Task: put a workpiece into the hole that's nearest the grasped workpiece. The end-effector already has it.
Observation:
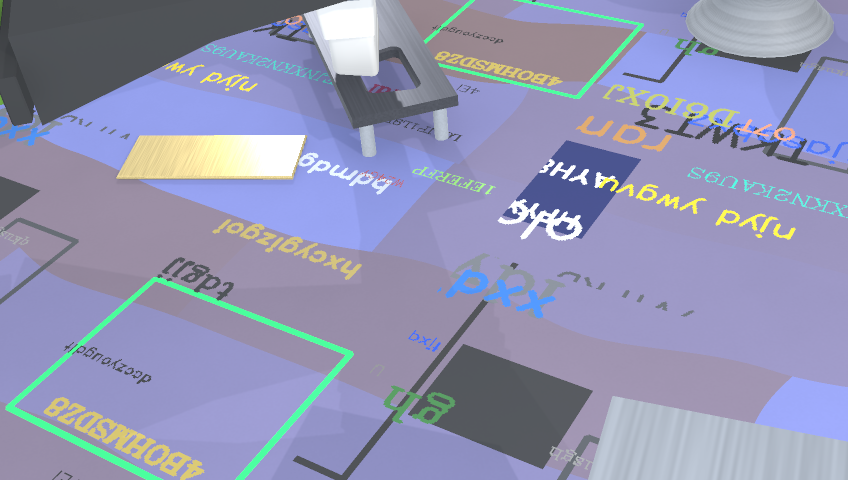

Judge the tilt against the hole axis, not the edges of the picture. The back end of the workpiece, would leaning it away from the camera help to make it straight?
Yes
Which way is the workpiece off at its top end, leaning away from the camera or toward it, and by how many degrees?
Toward the camera, 10°
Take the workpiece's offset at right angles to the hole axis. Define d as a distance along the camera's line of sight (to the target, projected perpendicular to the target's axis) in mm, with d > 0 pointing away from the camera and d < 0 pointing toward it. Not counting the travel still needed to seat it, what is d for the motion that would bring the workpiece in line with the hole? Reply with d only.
-11.4
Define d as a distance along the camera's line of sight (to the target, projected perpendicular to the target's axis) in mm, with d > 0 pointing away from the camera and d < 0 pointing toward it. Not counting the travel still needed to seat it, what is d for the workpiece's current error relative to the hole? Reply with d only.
11.4
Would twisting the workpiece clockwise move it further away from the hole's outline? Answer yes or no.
Yes
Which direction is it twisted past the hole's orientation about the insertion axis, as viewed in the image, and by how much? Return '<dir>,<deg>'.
clockwise,16
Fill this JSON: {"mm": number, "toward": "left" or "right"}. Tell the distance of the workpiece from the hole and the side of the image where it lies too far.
{"mm": 9.4, "toward": "left"}
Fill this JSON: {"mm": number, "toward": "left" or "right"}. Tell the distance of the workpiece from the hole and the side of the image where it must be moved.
{"mm": 9.4, "toward": "right"}
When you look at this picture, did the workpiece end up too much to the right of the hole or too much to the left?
left
